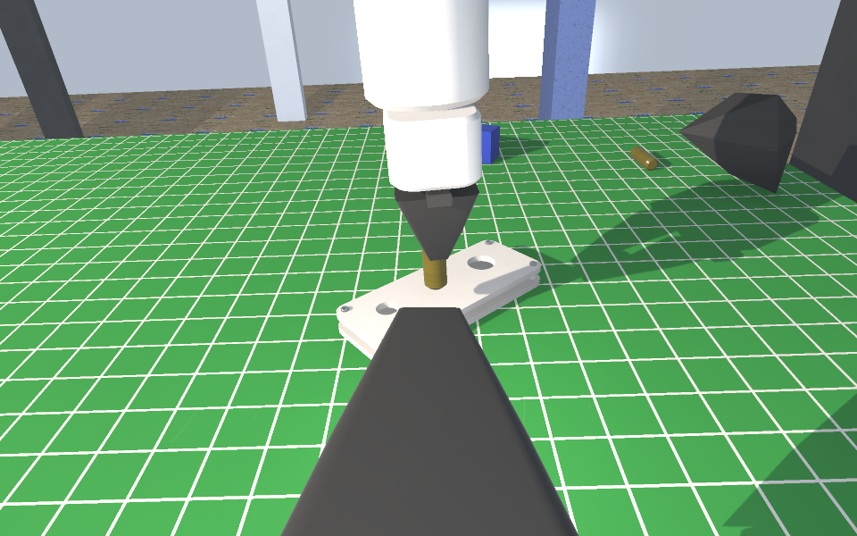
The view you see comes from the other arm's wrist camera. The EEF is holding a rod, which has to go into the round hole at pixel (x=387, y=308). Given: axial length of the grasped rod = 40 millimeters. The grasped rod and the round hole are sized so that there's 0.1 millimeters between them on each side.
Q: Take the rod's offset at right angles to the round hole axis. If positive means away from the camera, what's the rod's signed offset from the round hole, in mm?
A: -2.0 mm
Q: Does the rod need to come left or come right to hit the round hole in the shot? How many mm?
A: Left, 28.3 mm
